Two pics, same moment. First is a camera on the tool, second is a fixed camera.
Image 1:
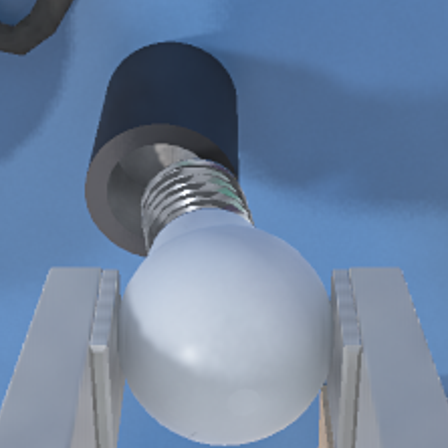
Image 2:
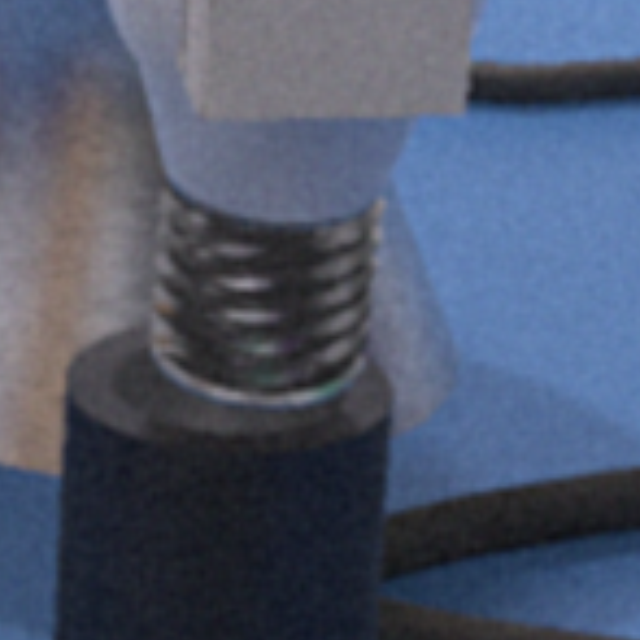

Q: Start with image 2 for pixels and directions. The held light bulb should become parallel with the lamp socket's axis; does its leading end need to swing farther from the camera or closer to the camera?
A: Closer
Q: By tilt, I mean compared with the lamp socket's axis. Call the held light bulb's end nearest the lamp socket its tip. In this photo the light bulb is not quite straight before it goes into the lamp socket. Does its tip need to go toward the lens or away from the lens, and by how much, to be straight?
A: Toward the lens, 9°
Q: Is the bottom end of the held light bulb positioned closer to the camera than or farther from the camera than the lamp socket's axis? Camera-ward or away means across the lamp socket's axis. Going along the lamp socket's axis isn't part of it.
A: Closer
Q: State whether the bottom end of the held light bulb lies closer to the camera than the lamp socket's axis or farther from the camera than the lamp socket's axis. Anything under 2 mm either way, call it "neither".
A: Closer
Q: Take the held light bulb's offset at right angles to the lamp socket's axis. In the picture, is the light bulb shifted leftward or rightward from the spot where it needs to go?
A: It's shifted rightward.
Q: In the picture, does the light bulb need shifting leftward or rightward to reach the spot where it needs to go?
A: It needs shifting leftward.
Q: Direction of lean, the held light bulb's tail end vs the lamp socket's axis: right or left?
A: Right
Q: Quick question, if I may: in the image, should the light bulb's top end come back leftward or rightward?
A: It should come back 2° leftward.
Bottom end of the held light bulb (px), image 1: [191, 202]
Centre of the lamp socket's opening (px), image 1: [162, 193]
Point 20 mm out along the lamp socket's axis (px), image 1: [153, 275]
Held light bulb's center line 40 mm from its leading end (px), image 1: [242, 396]
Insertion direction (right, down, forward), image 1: [0.00, -0.45, 0.89]
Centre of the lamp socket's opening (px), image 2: [229, 384]
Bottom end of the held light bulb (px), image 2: [256, 355]
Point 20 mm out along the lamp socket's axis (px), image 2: [246, 90]
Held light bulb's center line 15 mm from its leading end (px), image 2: [277, 149]
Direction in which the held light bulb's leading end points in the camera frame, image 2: [-0.10, 0.84, 0.53]
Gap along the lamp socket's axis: 3.8 mm
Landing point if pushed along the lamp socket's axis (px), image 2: [253, 410]
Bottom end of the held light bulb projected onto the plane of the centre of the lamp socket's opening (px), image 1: [192, 189]
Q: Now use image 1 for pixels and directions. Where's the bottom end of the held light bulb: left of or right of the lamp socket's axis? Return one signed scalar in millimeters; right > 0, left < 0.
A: +4.1
